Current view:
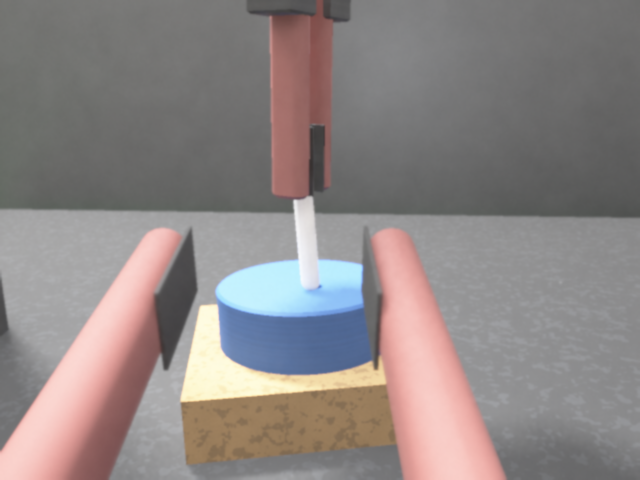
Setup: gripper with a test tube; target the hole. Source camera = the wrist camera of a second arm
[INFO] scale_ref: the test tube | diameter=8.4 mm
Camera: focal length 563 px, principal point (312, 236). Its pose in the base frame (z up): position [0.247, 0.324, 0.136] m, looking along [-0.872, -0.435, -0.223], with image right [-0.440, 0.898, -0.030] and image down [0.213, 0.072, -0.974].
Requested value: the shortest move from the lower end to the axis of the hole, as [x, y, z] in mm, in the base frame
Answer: [-7.1, -2.7, 0.0]
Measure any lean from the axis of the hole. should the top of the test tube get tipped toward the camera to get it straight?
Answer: yes
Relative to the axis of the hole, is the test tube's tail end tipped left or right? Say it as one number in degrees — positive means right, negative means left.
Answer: -3
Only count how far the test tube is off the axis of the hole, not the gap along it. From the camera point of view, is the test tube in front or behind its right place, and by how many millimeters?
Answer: In front, 8 mm
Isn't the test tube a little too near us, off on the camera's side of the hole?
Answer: Yes
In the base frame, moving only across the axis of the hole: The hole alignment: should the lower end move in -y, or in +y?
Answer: -y
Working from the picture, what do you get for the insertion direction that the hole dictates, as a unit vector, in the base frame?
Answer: [0.00, 0.00, -1.00]
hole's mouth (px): (312, 285)
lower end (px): (311, 290)
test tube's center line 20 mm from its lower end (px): (307, 246)
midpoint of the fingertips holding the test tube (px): (302, 192)
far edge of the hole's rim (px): (312, 282)
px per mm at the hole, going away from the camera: 0.7
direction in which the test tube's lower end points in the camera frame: [0.09, 0.99, 0.11]
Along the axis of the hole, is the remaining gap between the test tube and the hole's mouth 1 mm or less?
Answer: yes
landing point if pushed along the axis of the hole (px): (311, 290)
